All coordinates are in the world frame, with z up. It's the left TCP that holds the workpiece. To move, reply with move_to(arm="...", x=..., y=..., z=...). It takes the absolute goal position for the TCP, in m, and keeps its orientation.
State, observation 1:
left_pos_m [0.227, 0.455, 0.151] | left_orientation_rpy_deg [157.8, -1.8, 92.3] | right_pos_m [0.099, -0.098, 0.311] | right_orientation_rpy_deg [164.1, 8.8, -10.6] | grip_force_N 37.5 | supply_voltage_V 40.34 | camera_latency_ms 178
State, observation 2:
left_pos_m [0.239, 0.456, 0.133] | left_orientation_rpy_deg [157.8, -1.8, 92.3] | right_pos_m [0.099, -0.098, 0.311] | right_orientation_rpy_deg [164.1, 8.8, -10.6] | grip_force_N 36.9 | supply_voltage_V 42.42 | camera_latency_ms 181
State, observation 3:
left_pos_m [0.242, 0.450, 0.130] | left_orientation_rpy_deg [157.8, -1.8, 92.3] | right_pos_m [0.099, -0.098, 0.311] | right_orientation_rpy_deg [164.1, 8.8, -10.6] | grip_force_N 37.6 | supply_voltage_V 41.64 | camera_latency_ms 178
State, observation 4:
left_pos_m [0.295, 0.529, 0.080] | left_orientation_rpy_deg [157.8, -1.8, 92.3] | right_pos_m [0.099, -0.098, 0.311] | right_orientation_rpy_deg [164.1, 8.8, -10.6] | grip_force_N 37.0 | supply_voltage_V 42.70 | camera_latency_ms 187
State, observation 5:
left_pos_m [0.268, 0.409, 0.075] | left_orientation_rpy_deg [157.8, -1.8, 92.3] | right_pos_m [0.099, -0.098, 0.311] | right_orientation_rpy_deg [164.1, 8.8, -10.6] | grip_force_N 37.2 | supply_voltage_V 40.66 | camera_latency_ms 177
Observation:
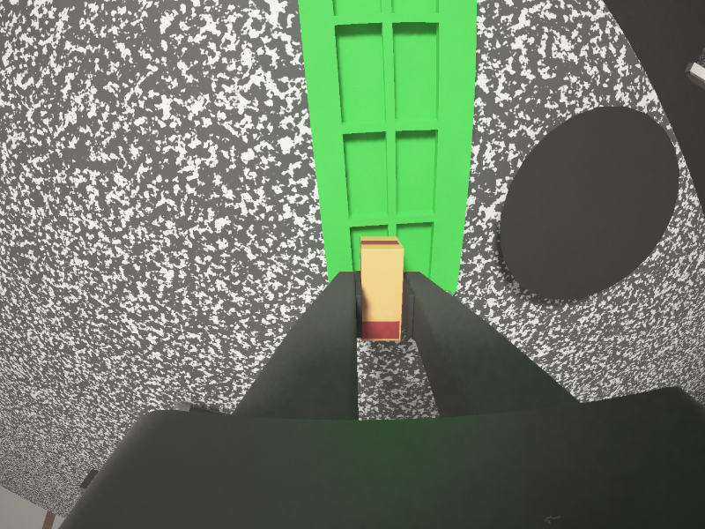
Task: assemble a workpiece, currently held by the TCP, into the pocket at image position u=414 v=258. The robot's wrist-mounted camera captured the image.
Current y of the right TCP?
-0.098 m
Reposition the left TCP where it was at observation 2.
move_to(arm="left", x=0.239, y=0.456, z=0.133)
